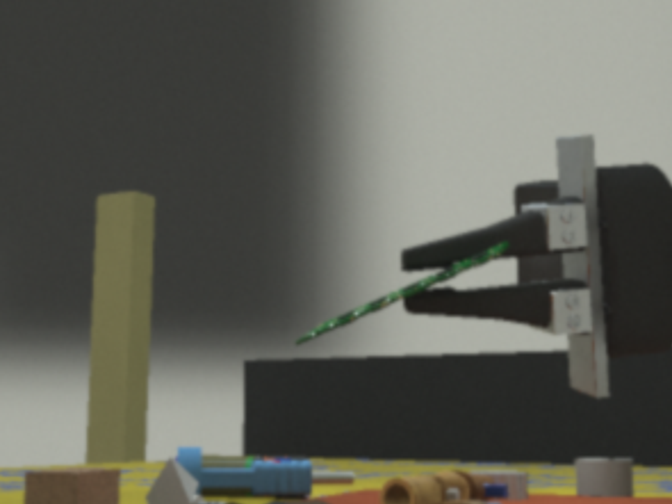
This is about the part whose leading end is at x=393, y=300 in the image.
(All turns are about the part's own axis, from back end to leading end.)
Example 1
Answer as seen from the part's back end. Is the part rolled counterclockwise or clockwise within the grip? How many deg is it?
Clockwise, 21.7 deg
